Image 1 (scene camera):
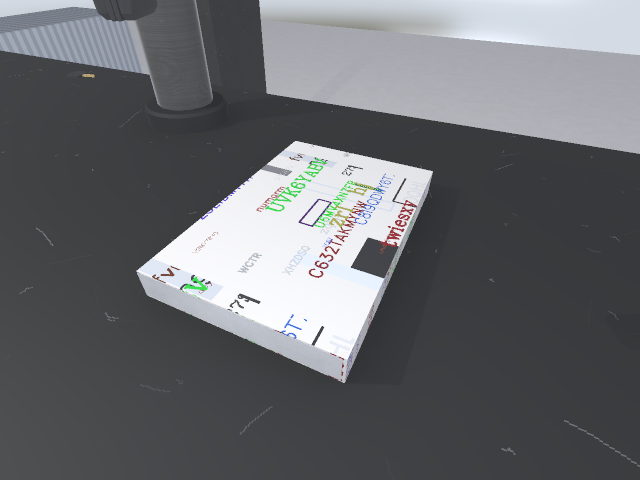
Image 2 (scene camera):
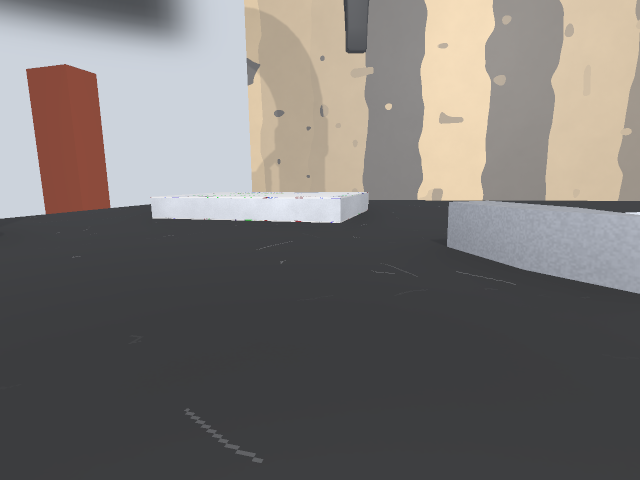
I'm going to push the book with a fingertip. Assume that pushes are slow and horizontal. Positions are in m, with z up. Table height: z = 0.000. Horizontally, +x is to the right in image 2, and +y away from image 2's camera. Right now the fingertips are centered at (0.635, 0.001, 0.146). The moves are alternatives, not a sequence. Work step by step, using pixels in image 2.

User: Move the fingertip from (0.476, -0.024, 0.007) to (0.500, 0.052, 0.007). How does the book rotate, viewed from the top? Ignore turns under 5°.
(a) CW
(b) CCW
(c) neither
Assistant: Center of mass: (268, 203)
Path: (176, 214) to (226, 207)
Looking along the push, its line passes 0.050 m left of the center of mass.
Pushing on the left turns it clockwise.
Answer: a

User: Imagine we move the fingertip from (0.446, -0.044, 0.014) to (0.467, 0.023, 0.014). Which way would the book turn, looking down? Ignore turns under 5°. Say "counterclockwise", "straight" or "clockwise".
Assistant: Center of mass: (268, 203)
Path: (130, 207) to (185, 202)
Looking along the push, its line passes 0.072 m left of the center of mass.
Pushing on the left turns it clockwise.
Answer: clockwise

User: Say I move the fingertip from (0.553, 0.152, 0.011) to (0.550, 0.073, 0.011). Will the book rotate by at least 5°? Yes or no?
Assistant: Center of mass: (268, 203)
Path: (284, 197) to (274, 201)
Looking along the push, its line passes 0.001 m left of the center of mass.
That leaves almost no lever to turn it.
Answer: No

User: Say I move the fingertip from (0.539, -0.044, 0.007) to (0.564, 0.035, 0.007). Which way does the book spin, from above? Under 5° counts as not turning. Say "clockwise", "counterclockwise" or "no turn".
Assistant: Center of mass: (268, 203)
Path: (244, 215) to (283, 207)
Looking along the push, its line passes 0.016 m right of the center of mass.
Pushing on the right turns it counterclockwise.
Answer: counterclockwise

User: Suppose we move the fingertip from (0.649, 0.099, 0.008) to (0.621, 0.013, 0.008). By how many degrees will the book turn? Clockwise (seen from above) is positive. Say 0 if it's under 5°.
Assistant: Center of mass: (268, 203)
Path: (358, 201) to (340, 206)
Looking along the push, its line passes 0.078 m left of the center of mass.
Pushing on the left turns it clockwise.
Answer: 29

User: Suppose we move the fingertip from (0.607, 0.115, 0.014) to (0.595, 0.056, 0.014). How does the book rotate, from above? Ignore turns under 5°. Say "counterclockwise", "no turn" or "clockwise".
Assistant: Center of mass: (268, 203)
Path: (324, 196) to (313, 199)
Looking along the push, its line passes 0.042 m left of the center of mass.
Pushing on the left turns it clockwise.
Answer: clockwise
